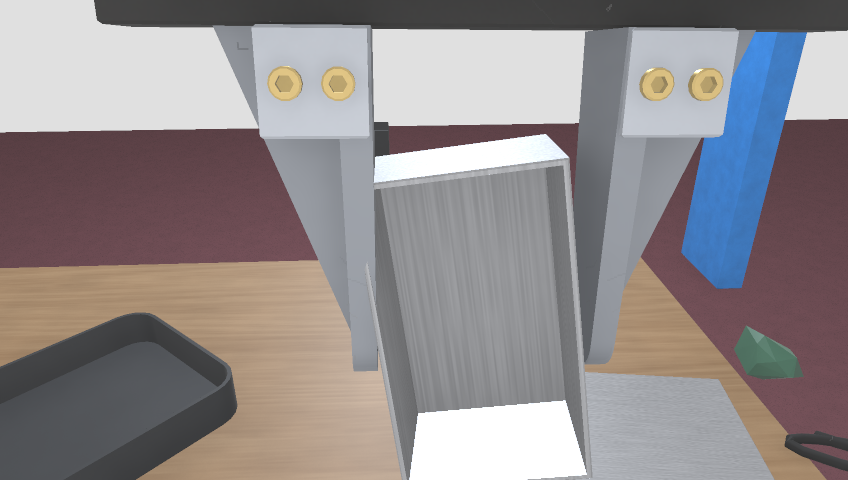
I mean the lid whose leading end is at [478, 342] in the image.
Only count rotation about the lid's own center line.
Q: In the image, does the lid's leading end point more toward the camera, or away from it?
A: toward

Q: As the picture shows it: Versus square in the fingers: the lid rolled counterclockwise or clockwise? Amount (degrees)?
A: counterclockwise, 8°

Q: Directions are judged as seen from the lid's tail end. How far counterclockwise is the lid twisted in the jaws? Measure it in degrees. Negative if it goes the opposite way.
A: -8

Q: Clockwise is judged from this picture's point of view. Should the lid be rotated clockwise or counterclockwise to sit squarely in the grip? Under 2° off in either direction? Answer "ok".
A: clockwise

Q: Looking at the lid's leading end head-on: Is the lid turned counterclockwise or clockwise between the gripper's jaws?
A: counterclockwise
